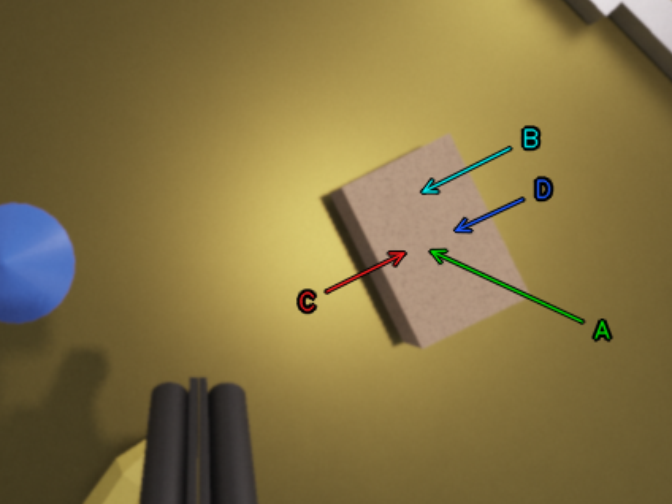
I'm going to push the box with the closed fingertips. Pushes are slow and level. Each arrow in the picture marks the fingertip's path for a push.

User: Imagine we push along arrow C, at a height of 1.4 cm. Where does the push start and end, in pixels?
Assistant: From [326, 291] to [403, 253]

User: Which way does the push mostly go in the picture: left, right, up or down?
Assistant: right

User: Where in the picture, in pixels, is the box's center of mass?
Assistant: [425, 243]

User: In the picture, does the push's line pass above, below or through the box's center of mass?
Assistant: Through it

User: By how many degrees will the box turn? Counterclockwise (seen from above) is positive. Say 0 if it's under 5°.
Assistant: 0
